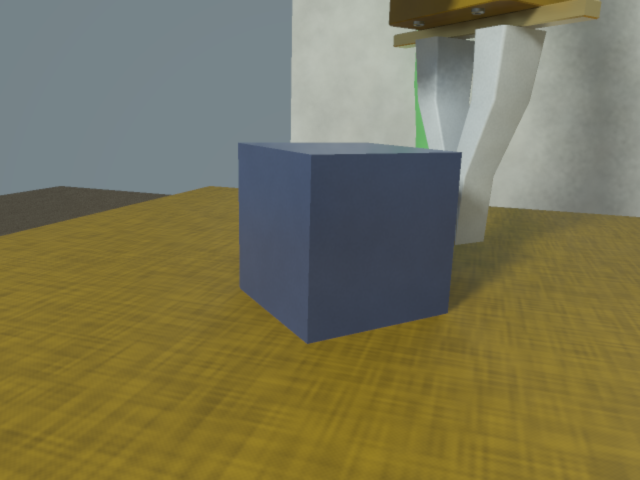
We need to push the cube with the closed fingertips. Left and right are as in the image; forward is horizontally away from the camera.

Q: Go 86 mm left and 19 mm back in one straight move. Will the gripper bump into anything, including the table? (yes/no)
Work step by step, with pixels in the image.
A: Path of the gripper's tip: [457, 239] to [268, 245]
Height above the table: 15 mm to 15 mm
After 34 mm, a finger hits the cube at [366, 142].
Answer: yes
